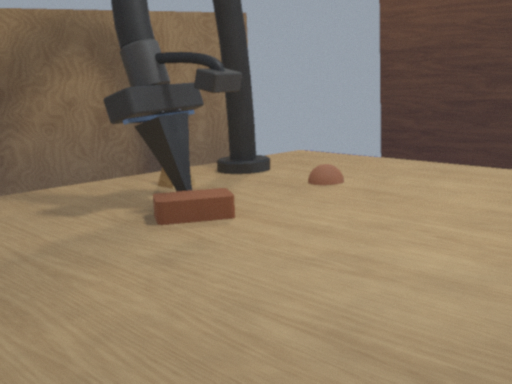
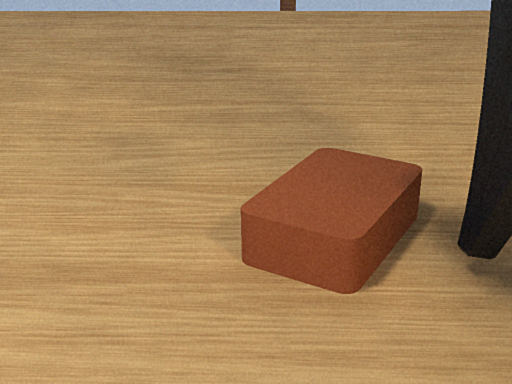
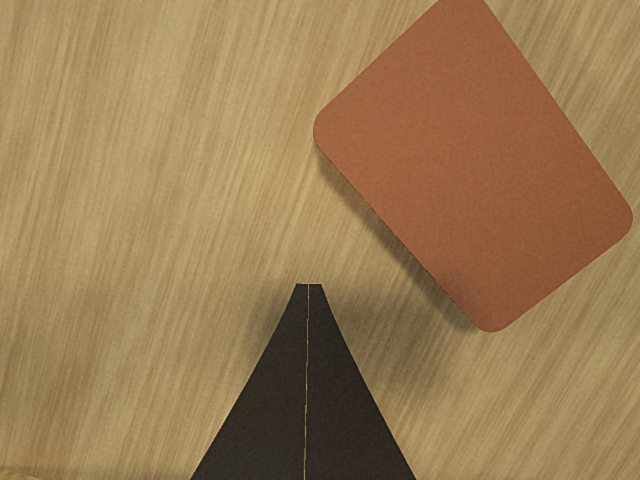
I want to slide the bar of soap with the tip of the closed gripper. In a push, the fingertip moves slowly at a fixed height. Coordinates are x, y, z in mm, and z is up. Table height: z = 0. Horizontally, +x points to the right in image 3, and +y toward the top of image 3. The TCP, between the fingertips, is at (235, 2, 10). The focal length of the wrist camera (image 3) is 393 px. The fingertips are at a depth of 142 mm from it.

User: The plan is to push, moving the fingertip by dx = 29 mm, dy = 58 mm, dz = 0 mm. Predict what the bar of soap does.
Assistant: It slides, and turns clockwise by about 30° (seen from above).

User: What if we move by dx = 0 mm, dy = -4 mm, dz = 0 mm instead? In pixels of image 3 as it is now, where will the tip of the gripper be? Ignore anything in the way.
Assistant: (308, 307)

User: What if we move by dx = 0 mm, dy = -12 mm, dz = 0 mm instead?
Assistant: (308, 328)

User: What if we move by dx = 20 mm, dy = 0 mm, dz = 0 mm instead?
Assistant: (364, 296)

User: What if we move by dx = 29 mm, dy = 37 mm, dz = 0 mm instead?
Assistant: (392, 193)

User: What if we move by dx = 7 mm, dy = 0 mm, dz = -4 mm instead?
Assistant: (326, 293)
